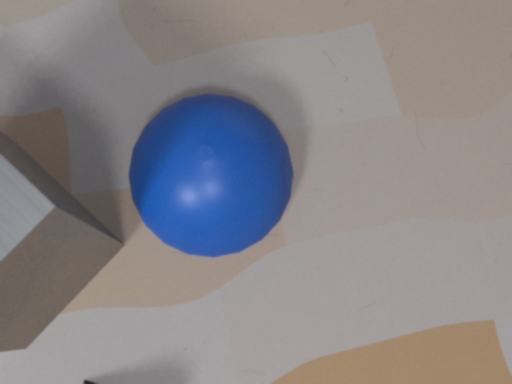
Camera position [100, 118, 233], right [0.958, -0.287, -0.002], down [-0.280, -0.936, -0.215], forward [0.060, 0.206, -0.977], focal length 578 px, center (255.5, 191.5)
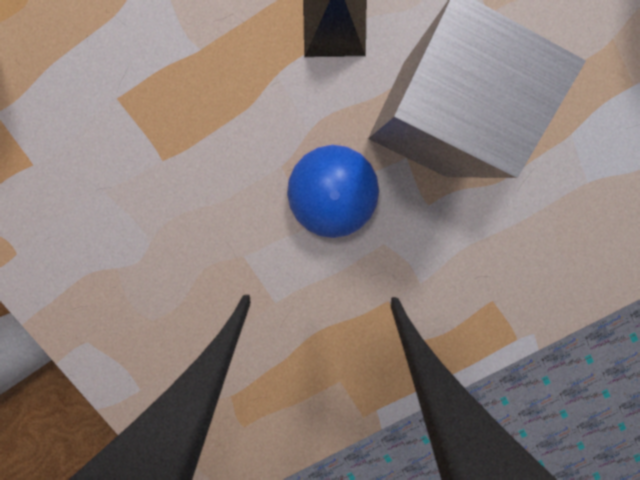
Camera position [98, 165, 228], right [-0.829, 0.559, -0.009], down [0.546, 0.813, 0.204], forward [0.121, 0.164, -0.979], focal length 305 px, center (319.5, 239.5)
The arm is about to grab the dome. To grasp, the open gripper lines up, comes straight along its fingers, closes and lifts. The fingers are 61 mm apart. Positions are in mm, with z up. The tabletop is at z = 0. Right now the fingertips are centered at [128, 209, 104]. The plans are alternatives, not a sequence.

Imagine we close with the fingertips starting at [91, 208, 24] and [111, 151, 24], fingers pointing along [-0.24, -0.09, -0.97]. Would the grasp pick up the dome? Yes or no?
No

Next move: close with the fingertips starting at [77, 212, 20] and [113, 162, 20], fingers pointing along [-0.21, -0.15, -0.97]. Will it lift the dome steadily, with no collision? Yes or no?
No

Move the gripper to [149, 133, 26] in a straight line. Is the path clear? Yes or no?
Yes
